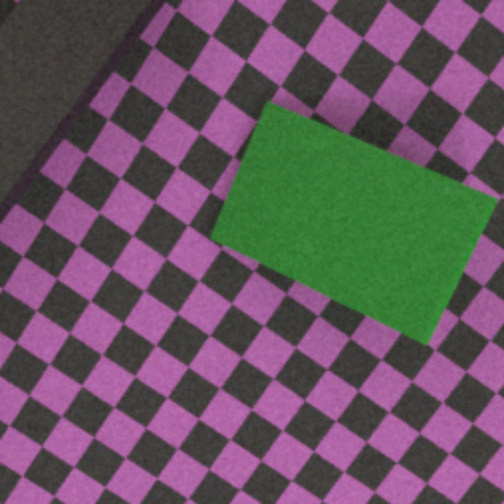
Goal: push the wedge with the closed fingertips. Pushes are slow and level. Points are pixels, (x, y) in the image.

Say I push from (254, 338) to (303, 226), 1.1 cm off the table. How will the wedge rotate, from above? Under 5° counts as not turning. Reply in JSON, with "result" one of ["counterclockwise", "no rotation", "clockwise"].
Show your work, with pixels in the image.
In the image, it goes mostly up.
The center of mass is at (372, 231).
The push's line passes left of the center of mass.
Pushing up, left of the center of mass, turns it clockwise.
Answer: {"result": "clockwise"}
